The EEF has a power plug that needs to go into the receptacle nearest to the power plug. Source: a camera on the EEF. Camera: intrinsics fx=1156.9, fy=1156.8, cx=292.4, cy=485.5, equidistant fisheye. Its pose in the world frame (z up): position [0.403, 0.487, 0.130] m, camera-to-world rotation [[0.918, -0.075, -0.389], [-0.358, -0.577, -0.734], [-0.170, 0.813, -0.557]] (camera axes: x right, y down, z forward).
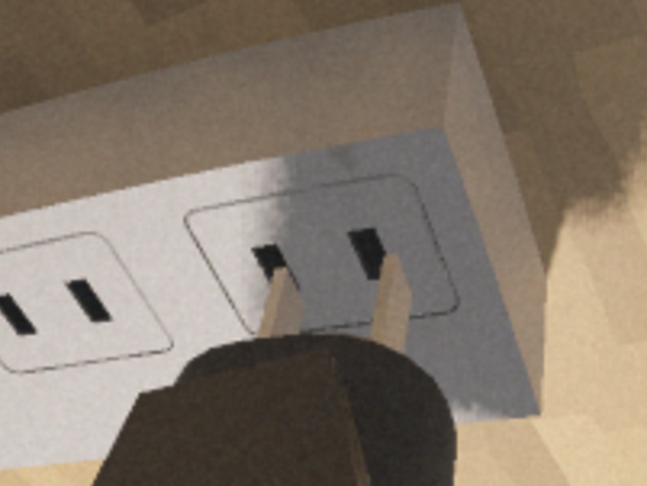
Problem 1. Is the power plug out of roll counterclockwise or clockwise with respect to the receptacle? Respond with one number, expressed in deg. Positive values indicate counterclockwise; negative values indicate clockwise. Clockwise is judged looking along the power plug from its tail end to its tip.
-2

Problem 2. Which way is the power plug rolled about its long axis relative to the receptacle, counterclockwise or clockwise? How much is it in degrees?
2° clockwise

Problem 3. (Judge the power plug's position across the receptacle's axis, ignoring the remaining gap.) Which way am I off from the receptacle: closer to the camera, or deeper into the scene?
Closer to the camera.

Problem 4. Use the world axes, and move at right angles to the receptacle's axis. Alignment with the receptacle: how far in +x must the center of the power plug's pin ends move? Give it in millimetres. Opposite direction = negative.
-7

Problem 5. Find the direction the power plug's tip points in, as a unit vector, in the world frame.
[0.00, 0.00, -1.00]

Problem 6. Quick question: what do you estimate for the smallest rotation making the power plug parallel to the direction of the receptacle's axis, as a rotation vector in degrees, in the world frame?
[0, 0, 0]

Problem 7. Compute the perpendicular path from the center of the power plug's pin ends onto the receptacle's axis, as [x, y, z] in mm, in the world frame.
[-6.6, -6.4, 0.0]

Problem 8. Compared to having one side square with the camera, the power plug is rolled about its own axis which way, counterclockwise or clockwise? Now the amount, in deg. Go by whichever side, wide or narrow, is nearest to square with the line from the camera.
25° counterclockwise

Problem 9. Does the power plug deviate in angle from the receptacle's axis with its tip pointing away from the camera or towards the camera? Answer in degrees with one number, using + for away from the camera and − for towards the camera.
0

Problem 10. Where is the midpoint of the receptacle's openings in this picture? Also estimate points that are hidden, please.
(323, 262)

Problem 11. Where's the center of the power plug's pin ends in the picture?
(343, 279)

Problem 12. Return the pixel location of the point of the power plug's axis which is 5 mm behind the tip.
(337, 311)

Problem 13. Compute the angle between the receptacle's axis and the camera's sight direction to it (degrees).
45

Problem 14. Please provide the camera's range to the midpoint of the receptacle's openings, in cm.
14.3 cm

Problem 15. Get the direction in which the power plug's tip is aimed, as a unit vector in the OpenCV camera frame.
[0.17, -0.81, 0.56]

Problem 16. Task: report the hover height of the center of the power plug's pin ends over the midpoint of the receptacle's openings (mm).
11

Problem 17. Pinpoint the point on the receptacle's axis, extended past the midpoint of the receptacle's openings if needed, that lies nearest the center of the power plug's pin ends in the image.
(308, 325)

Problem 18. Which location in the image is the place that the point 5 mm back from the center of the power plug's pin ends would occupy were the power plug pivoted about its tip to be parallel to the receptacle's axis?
(337, 311)

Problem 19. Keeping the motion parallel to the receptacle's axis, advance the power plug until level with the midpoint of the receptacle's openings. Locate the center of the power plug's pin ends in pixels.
(356, 215)
